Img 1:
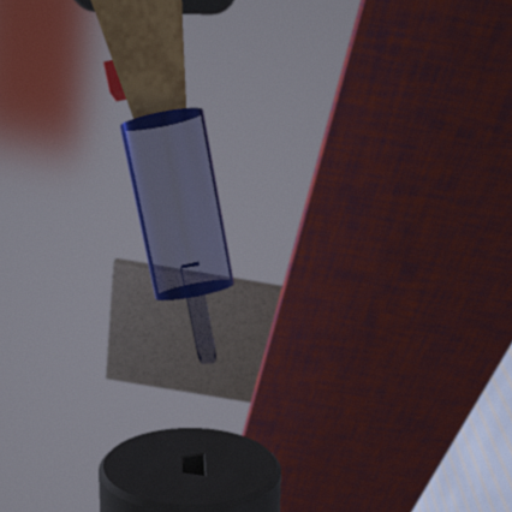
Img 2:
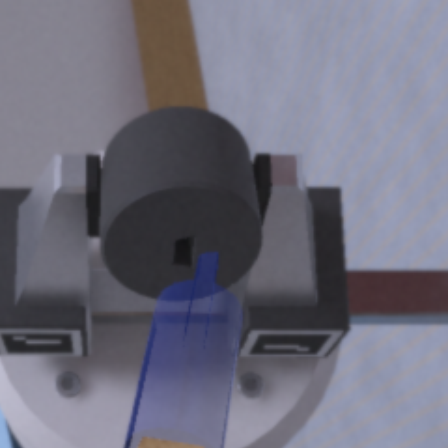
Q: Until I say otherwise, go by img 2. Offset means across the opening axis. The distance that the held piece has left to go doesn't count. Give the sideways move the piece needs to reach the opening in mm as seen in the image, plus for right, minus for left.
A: -3 mm
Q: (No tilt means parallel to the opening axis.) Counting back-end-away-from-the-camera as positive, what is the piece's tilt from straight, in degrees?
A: -2 degrees
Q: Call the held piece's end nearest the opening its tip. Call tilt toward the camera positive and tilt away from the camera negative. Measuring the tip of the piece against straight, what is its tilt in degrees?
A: -2°
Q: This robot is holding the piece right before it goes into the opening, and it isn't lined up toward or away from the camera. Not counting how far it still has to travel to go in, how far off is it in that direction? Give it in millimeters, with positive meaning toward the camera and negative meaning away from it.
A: +7 mm
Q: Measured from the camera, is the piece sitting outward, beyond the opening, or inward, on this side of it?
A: Inward
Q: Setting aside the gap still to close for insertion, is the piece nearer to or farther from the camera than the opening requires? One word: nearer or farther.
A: nearer
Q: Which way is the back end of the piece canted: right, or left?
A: It's canted left.
